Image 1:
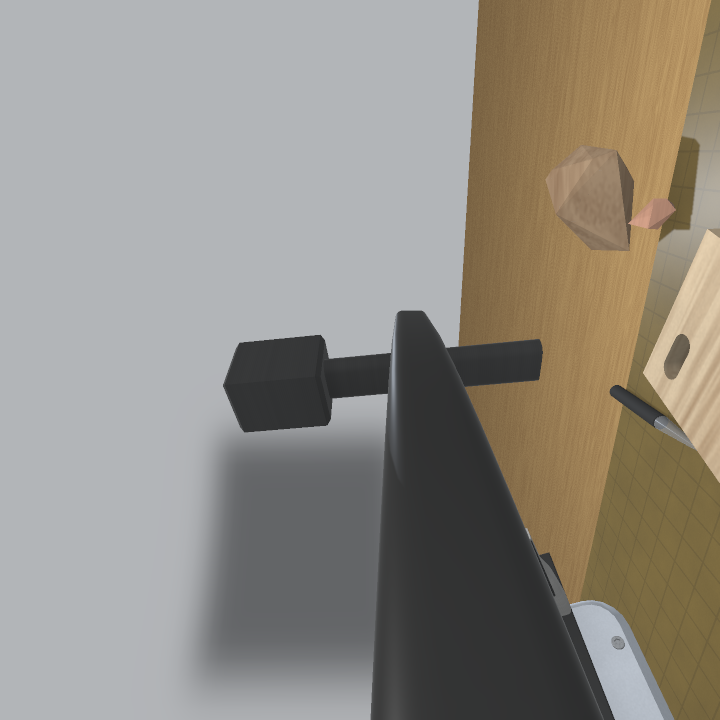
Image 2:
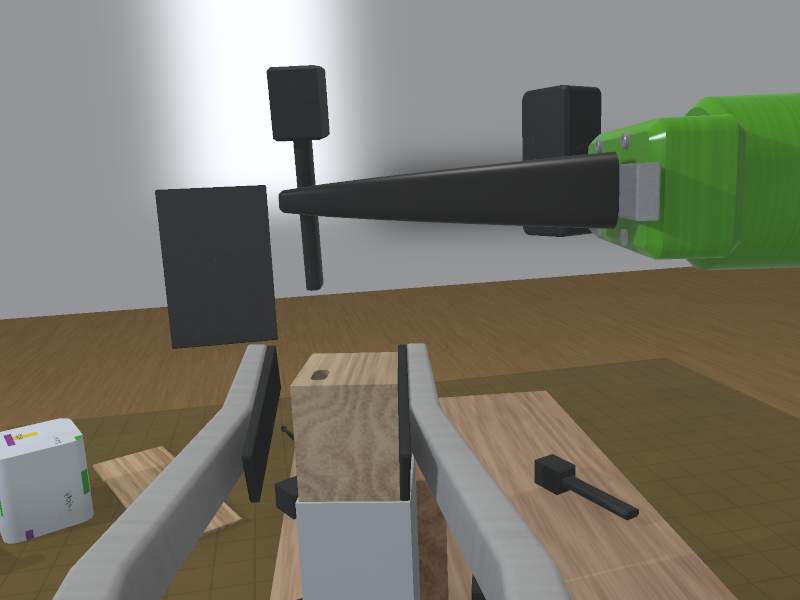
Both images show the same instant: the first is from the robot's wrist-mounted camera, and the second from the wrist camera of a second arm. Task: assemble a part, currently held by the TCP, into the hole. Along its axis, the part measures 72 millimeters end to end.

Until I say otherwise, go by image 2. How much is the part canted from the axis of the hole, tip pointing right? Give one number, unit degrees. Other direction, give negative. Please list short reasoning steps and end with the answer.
Tip at (315, 286)
50 mm back along its center line: (302, 139)
If it were straight, that would be at (305, 138)
The difference has a component of 2.9 px left
At about 3.05 px/mm, that's 2.9 / 3.05 = 1.0 mm
Its rear end leans asin(1.0 / 50) = 1° that way, so its tip points right
Answer: 1

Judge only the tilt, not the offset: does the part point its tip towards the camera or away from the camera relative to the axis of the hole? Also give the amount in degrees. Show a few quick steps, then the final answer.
If it were straight, the part would be seen about 80° from end-on
It's seen about 75° from end-on
Its rear end leans 80 - 75 = 5° towards the camera, so its tip points away from the camera
Answer: 5 degrees away

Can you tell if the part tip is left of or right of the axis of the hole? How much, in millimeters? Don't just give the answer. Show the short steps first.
Tip at (315, 286), hole at (320, 374)
Gap along the axis ≈ 32.2 mm
Pushed straight in, it lands at (320, 374)
Its miss has a component of 0.6 px right
Scale that way ≈ 2.82 px/mm
Offset = 0.6 / 2.82 = 0.2 mm
Answer: 0.2 mm right
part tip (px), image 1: (538, 360)
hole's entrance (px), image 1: (676, 357)
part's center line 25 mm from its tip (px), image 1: (431, 369)
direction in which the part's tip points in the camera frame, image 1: [0.99, -0.09, -0.07]
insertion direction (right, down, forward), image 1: [1.00, -0.02, -0.01]
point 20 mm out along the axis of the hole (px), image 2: (316, 320)
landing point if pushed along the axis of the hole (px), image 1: (676, 357)

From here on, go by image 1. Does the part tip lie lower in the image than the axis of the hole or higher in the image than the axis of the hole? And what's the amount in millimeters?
0.1 mm lower

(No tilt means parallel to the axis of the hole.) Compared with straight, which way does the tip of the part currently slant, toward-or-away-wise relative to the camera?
Toward the camera

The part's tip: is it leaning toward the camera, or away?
toward

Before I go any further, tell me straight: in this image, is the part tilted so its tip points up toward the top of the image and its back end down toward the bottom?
Yes

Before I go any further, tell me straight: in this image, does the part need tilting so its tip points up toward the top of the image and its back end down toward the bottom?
No
